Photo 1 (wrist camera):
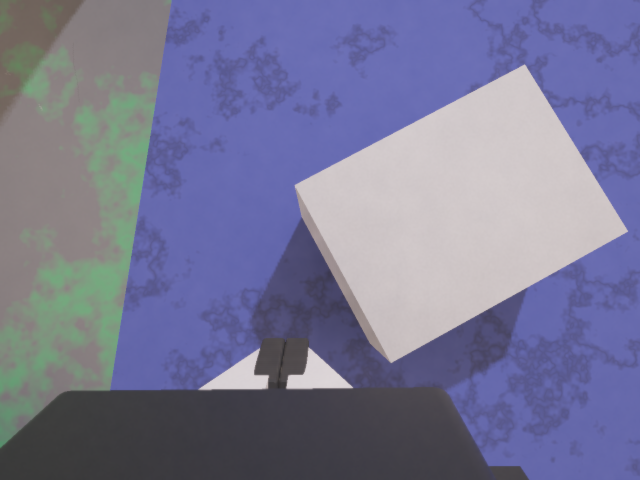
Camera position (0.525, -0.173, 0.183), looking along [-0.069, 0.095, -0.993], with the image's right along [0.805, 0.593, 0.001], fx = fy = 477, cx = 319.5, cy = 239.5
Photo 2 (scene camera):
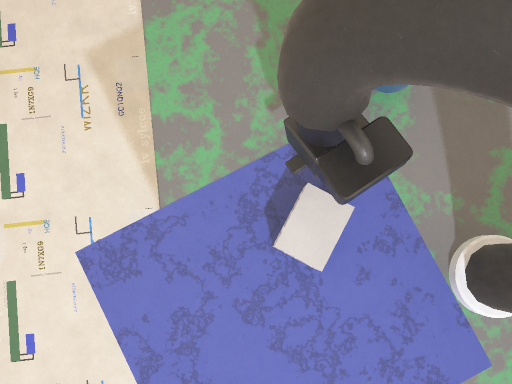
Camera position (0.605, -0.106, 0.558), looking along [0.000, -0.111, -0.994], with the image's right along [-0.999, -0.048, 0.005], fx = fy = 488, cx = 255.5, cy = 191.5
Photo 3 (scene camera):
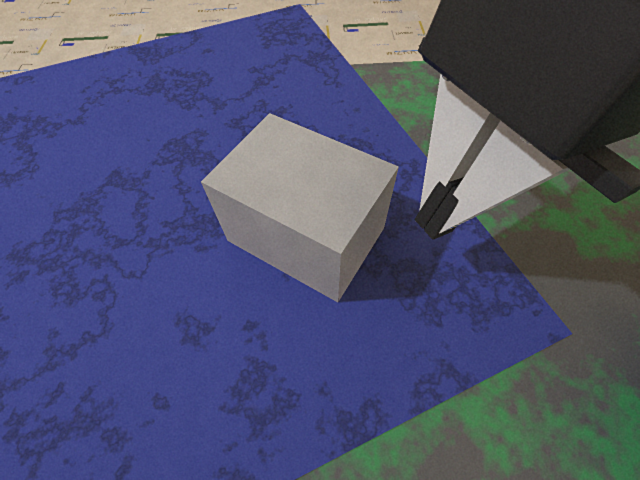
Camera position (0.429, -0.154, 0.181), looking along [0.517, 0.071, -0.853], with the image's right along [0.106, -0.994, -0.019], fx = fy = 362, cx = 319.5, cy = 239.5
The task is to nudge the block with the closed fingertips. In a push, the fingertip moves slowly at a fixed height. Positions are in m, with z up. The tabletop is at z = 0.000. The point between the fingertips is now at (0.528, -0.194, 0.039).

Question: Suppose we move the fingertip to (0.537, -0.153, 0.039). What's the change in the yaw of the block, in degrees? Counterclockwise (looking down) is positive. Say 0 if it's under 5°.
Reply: 0
